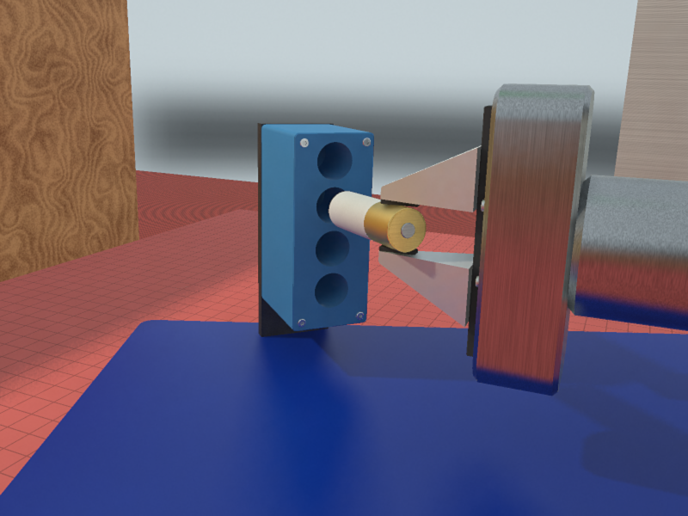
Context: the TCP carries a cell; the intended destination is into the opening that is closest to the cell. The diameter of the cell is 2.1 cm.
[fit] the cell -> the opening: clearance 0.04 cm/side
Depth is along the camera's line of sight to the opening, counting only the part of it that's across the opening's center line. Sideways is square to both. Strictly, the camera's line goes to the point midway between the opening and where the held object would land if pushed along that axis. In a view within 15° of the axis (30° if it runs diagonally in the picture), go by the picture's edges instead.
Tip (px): x=346, y=209
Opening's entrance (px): x=333, y=205
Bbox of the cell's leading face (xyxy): [328, 191, 362, 228]
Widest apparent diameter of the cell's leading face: 37 px
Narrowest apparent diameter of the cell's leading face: 34 px
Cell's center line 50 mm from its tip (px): x=387, y=223
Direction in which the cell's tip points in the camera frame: [-0.40, -0.20, 0.90]
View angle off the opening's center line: 25°
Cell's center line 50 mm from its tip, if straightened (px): x=386, y=228
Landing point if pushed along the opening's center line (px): x=334, y=204
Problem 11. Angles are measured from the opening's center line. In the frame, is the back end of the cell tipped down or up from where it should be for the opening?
up
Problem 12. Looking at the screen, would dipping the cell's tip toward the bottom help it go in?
No
